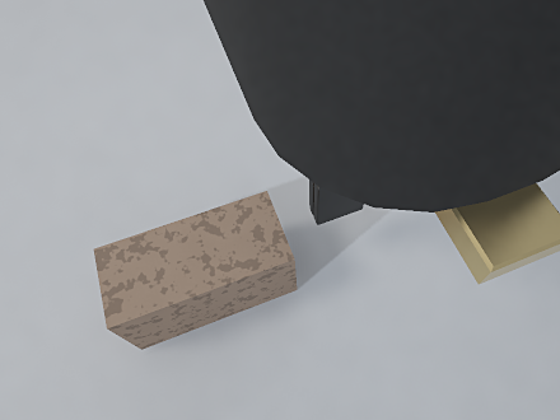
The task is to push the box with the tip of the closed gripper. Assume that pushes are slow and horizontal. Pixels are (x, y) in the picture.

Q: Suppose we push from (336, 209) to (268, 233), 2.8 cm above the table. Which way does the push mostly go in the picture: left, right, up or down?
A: left

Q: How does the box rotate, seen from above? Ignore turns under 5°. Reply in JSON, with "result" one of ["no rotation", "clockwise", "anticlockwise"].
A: {"result": "no rotation"}
